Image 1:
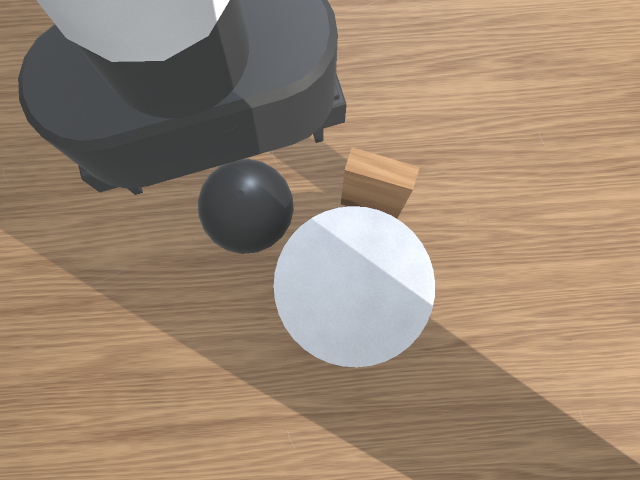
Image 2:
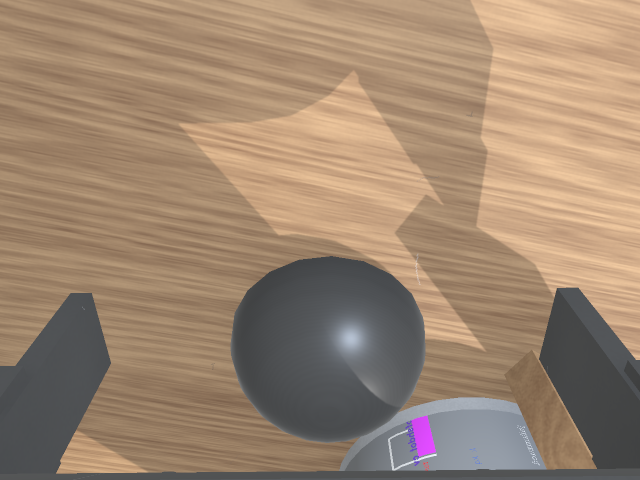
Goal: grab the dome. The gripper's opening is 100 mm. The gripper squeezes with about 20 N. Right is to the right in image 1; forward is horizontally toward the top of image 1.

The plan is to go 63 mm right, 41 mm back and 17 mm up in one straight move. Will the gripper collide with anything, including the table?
Yes.
